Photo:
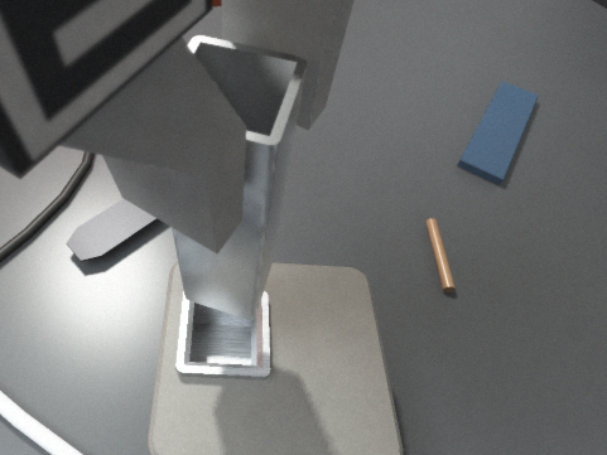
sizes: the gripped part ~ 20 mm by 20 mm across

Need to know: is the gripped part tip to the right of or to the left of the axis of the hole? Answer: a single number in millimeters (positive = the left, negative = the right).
0.5

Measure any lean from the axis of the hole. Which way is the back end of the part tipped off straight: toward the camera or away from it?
The back end is tipped toward the camera.

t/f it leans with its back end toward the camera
true

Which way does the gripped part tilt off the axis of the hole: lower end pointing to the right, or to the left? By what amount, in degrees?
right, 3 degrees

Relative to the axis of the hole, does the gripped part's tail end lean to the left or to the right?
left

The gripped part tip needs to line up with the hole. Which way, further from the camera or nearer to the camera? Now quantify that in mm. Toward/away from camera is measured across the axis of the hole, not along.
nearer, 2.8 mm

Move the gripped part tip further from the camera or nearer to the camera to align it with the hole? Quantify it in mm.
nearer, 2.8 mm

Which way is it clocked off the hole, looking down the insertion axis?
Clockwise

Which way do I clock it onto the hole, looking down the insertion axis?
Counterclockwise

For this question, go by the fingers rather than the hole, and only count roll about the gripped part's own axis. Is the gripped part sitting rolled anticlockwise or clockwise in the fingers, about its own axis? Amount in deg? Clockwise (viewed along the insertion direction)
anticlockwise, 15 degrees

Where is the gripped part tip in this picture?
x=230, y=276

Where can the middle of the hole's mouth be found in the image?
x=224, y=328

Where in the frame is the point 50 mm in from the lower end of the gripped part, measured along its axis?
x=231, y=167

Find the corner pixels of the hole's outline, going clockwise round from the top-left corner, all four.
x=194, y=296, x=256, y=300, x=257, y=363, x=189, y=359

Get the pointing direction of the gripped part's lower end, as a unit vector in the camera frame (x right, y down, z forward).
[0.00, 0.60, 0.80]

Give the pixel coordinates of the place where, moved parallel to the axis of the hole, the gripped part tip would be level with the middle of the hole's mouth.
x=224, y=320
